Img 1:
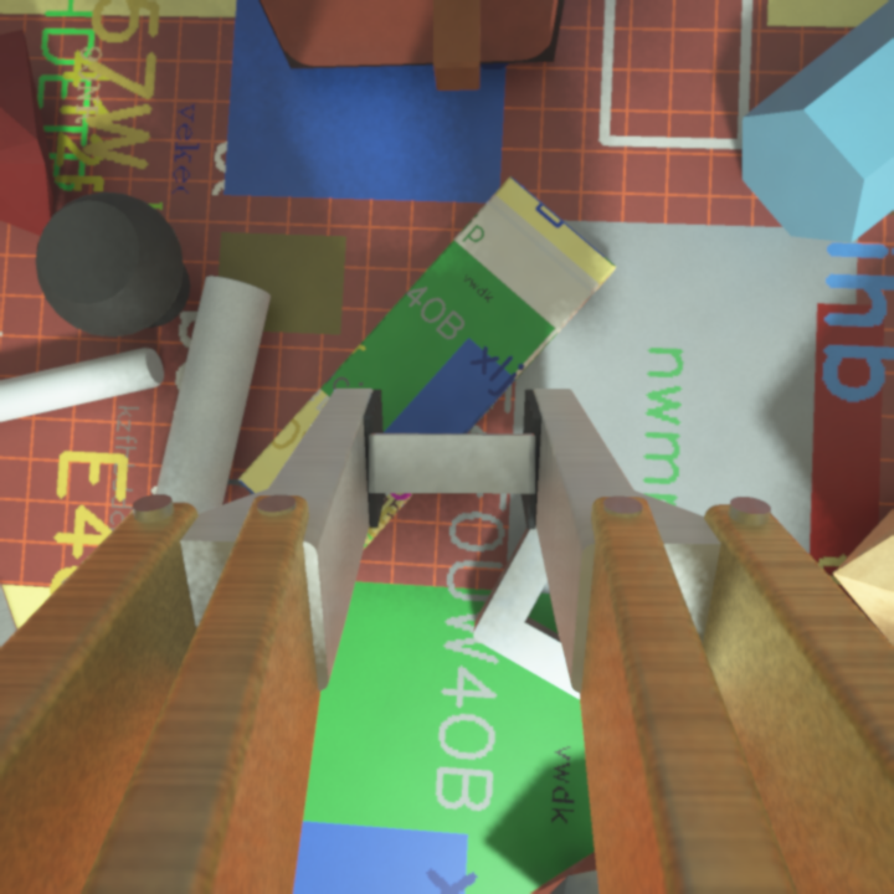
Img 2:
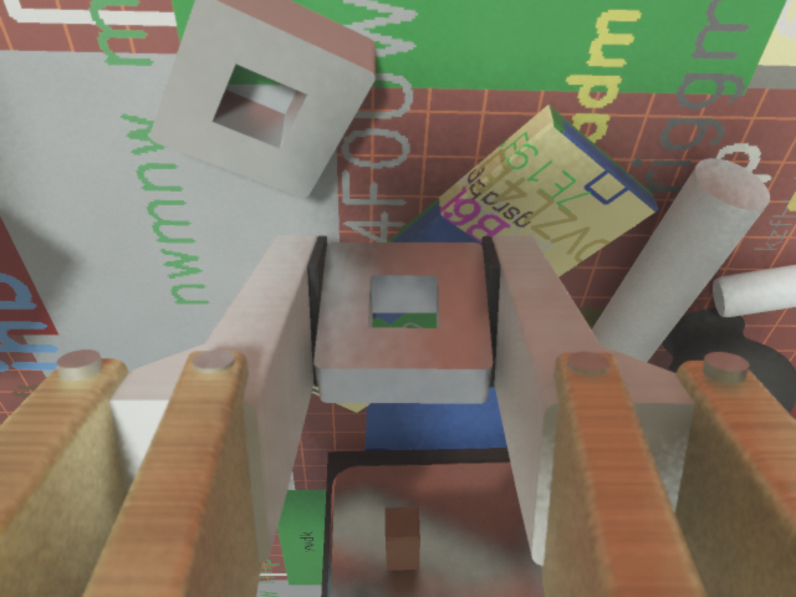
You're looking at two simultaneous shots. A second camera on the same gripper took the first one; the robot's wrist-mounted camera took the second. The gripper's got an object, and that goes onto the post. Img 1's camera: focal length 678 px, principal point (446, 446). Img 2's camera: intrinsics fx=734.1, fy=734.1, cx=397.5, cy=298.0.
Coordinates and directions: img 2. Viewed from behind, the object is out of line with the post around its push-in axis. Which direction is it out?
Clockwise
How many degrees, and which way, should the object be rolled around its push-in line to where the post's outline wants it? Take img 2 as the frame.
2° counterclockwise.
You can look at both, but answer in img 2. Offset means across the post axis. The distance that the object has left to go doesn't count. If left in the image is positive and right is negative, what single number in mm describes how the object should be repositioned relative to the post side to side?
+0.8 mm
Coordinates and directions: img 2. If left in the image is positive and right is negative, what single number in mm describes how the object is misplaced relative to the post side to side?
-0.8 mm
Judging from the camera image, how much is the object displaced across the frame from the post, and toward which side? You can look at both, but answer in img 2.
0.8 mm toward the right
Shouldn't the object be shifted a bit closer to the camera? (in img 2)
Yes
